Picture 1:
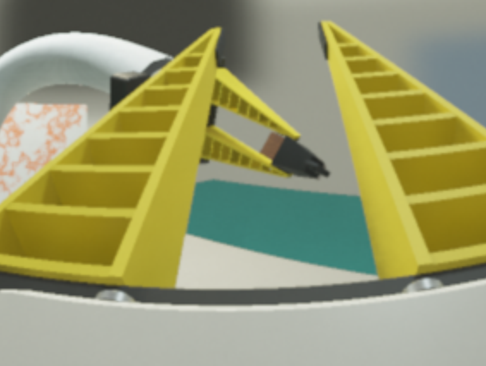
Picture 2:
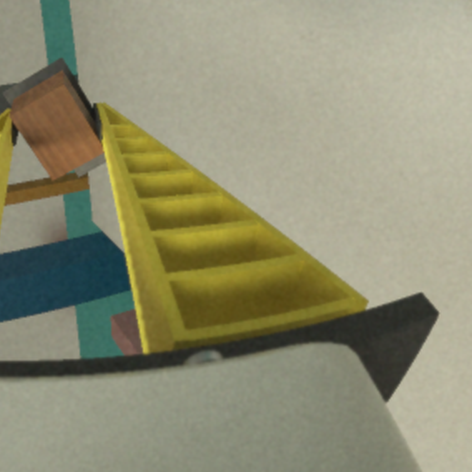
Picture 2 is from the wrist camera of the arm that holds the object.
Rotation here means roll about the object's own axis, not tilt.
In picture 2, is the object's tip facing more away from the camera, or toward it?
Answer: away
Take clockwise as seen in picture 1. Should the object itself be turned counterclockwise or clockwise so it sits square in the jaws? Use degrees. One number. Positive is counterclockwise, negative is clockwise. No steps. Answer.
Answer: 27
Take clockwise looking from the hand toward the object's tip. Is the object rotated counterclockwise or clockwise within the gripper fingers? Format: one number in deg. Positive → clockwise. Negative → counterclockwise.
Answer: -27
